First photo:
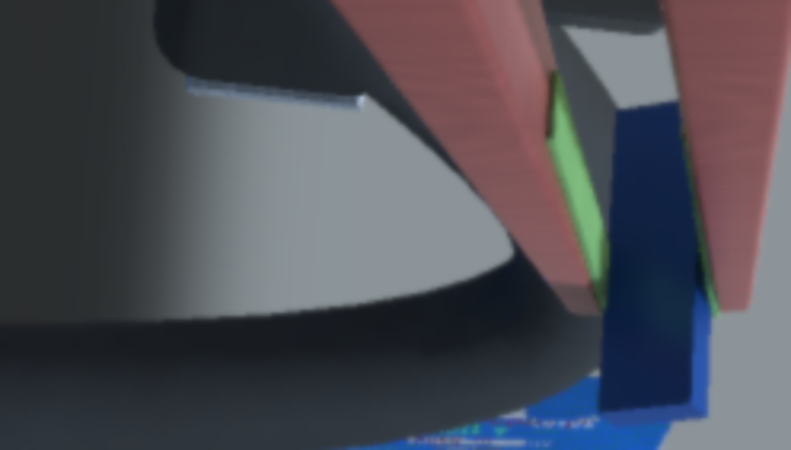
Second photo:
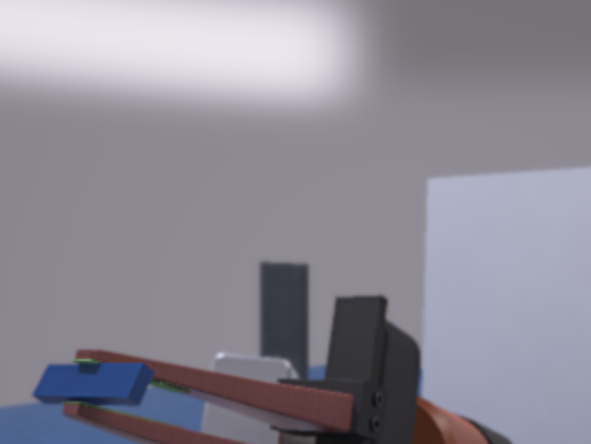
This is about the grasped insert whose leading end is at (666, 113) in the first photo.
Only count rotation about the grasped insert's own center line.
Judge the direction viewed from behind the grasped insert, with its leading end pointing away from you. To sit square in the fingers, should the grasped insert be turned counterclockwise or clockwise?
Clockwise
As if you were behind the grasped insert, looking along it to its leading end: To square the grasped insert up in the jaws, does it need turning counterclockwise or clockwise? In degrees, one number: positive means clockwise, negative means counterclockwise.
+17
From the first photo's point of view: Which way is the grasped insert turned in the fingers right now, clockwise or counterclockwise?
Counterclockwise
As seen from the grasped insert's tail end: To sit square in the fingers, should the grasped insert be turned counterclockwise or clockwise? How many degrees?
17 deg clockwise
